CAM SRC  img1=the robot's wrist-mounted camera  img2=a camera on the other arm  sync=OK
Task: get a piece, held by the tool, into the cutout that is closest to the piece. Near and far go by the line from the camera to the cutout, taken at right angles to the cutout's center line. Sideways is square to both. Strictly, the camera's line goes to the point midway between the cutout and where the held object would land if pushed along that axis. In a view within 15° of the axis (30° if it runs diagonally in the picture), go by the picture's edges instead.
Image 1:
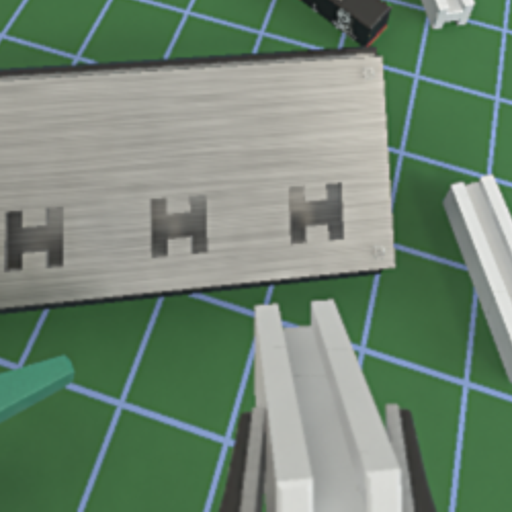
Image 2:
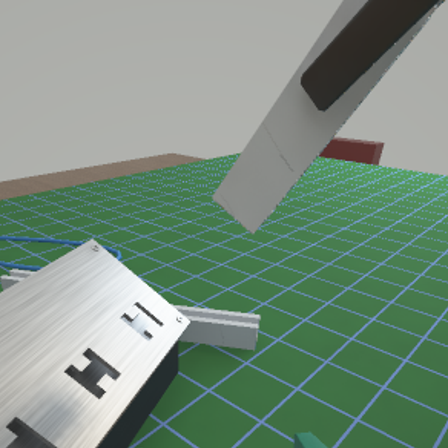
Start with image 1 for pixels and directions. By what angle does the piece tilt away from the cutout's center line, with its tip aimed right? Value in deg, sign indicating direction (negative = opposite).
-1

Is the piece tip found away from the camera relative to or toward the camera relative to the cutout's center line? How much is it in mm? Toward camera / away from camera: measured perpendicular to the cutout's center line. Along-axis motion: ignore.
Away, 1 mm

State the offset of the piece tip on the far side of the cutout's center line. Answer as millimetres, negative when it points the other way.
1
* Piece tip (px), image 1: (294, 344)
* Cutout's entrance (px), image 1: (316, 213)
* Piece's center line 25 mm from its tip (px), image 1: (307, 399)
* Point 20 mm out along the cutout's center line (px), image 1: (323, 231)
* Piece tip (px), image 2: (239, 210)
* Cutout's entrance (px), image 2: (142, 321)
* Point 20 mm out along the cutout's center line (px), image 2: (161, 296)
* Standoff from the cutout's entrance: 82 mm
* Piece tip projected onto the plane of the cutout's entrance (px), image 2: (137, 342)
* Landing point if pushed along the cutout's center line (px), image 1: (272, 233)

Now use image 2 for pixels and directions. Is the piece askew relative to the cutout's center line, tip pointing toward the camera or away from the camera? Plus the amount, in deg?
Toward, 1°
